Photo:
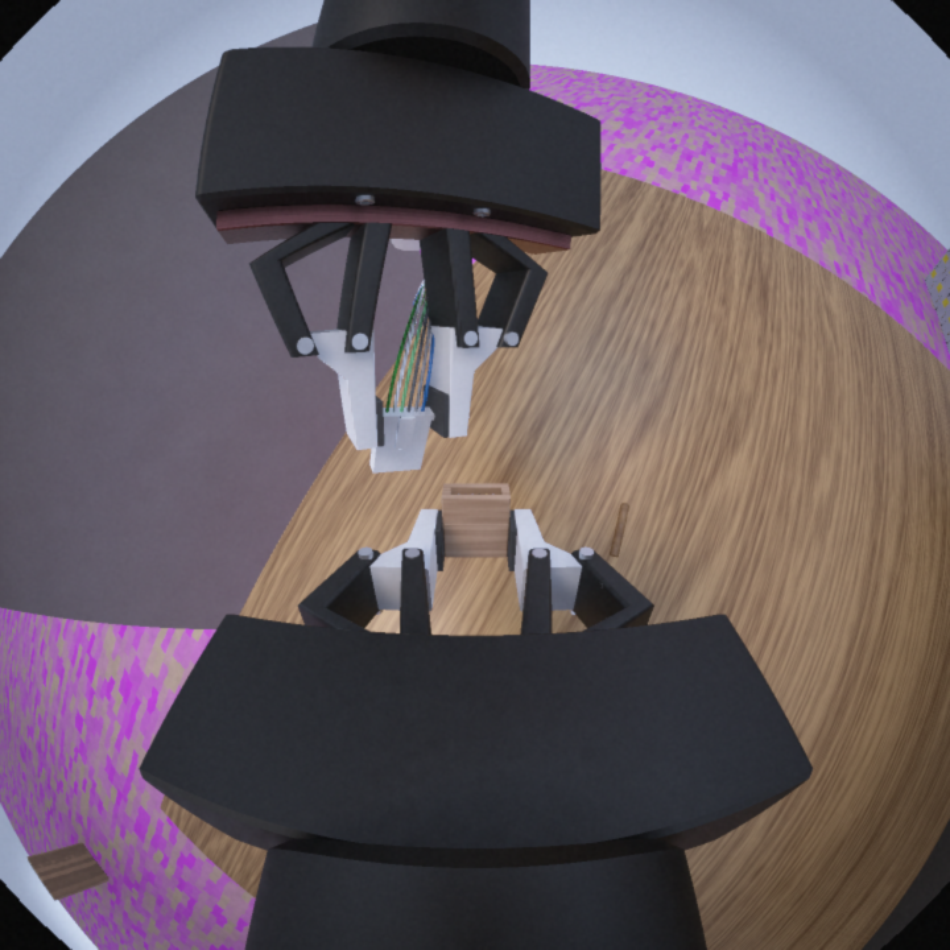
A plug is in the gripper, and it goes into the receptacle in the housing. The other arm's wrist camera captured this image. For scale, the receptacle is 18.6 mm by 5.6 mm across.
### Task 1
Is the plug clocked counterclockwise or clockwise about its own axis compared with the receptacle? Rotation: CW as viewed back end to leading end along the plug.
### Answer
counterclockwise

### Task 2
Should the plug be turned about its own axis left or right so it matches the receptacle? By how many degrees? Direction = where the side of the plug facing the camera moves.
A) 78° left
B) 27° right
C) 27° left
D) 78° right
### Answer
C

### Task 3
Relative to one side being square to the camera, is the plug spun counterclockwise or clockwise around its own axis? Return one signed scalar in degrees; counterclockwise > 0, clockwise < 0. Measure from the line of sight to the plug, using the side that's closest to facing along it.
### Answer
22

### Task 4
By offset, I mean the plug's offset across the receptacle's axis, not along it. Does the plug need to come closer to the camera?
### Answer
Yes.

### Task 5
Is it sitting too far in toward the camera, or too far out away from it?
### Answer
Too far out away from it

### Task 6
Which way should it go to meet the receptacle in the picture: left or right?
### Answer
Right

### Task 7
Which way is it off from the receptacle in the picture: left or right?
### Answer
Left

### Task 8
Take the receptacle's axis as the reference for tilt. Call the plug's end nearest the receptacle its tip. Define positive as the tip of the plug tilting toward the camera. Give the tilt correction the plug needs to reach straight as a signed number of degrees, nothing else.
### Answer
12

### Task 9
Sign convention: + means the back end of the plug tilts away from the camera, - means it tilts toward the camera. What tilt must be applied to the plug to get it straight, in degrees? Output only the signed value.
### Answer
+12

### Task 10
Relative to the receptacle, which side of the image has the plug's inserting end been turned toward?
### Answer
Left
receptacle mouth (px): (476, 491)
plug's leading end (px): (395, 467)
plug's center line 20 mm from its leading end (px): (403, 420)
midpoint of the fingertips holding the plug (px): (405, 434)
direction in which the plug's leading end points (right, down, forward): [-0.25, 0.78, 0.58]
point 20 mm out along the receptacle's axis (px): (476, 439)
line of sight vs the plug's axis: 52°
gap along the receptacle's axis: 8.2 mm
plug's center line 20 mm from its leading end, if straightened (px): (390, 415)
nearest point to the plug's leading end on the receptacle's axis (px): (476, 470)
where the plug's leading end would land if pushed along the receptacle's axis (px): (397, 487)
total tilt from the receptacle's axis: 18°
